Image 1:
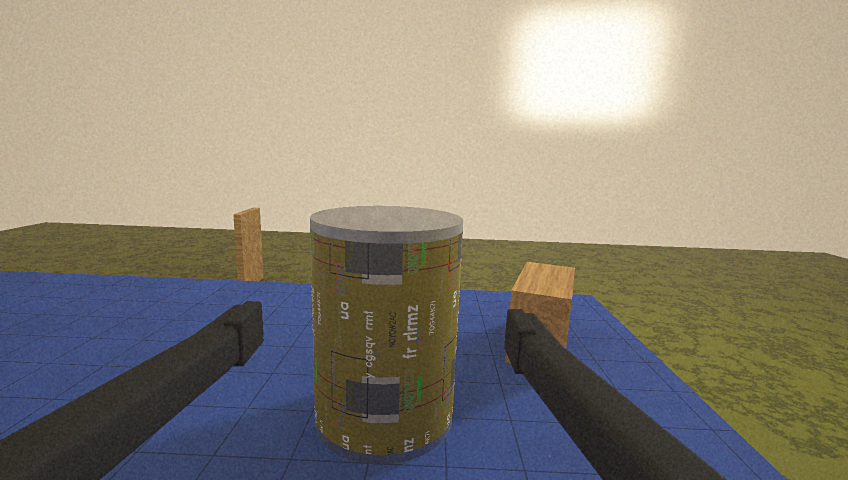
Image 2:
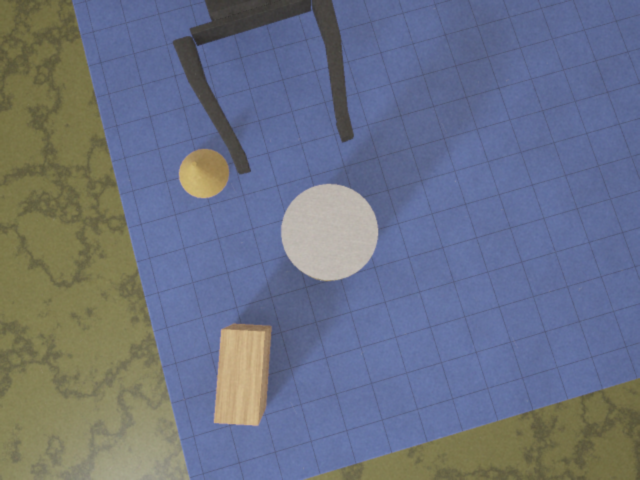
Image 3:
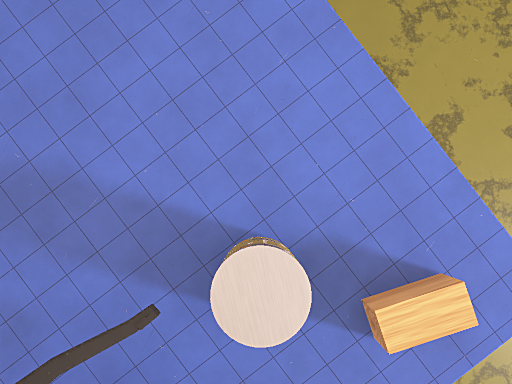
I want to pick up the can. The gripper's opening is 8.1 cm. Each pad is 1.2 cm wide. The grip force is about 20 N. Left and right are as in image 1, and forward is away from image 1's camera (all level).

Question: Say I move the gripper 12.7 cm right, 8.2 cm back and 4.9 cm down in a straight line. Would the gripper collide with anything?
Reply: No
